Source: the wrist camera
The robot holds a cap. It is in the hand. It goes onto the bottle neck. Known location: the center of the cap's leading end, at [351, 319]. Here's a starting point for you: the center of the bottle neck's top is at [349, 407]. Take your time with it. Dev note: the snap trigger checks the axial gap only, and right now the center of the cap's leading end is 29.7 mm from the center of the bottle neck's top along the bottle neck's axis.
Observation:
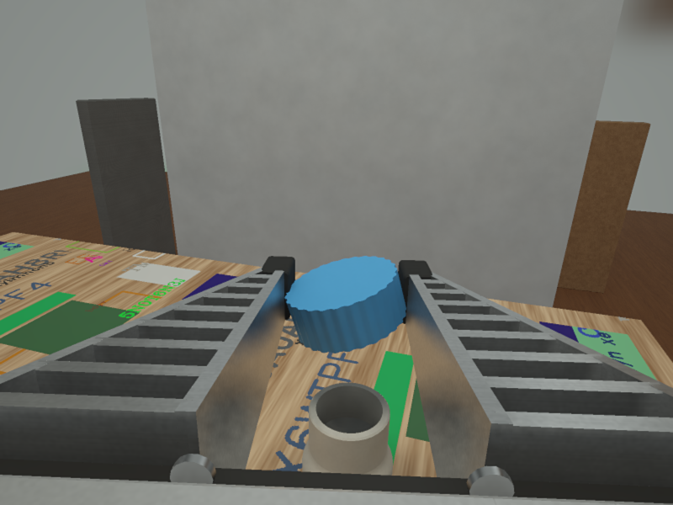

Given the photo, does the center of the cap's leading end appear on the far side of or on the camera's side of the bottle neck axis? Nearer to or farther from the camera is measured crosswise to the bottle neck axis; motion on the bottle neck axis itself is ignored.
far side

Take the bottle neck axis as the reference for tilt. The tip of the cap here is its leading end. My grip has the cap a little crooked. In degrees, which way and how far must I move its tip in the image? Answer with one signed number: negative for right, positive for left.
16°

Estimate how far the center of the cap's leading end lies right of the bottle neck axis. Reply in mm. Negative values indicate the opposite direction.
0

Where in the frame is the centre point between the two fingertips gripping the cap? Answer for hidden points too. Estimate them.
[346, 280]

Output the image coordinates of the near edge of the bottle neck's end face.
[348, 438]

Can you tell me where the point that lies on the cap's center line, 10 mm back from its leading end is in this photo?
[343, 290]

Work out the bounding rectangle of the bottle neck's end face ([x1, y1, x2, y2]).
[310, 382, 388, 438]

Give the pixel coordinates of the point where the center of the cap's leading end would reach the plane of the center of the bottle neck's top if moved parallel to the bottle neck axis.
[348, 398]

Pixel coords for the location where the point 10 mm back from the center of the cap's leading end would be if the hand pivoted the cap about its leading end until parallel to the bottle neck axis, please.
[352, 289]

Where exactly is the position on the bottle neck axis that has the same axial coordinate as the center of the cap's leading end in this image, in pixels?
[352, 327]
